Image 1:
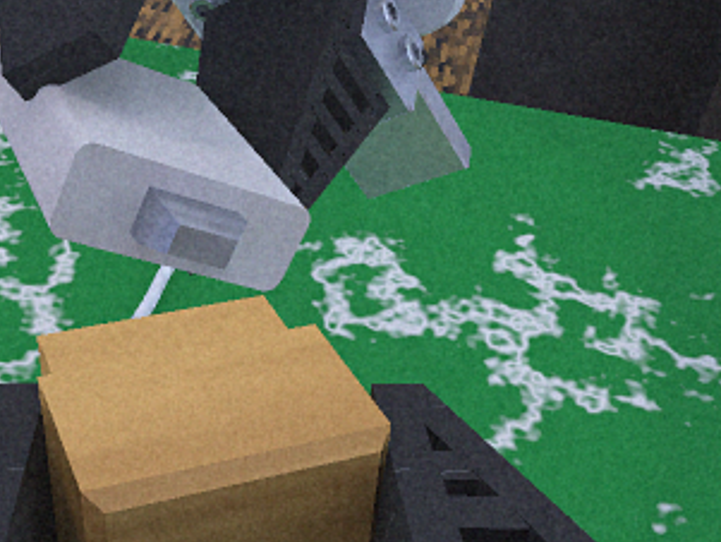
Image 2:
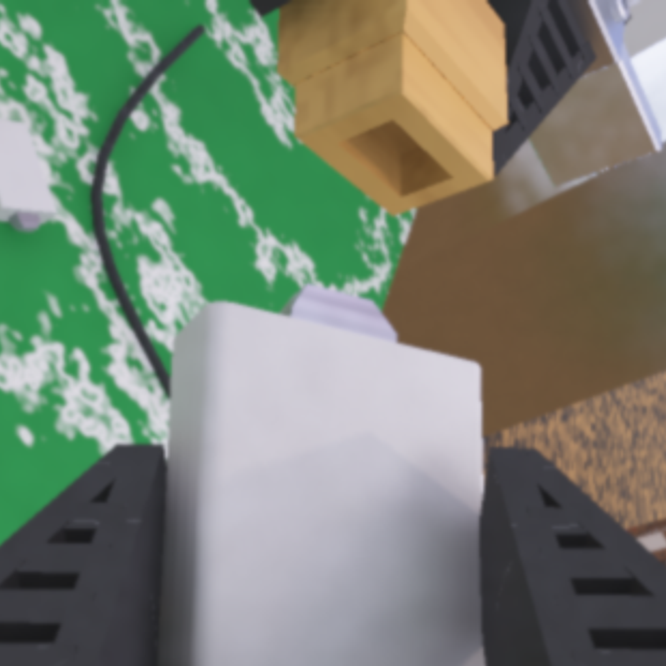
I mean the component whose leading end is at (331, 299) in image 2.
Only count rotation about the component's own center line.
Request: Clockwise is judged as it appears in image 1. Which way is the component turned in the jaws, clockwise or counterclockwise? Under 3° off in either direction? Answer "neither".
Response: Counterclockwise
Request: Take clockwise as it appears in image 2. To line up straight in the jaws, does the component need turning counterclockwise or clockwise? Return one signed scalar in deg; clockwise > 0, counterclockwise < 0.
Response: -28
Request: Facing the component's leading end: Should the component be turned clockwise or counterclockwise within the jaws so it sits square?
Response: Clockwise
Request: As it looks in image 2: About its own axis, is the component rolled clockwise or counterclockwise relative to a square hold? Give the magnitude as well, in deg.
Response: Clockwise, 28°
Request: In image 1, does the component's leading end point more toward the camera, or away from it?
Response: Toward
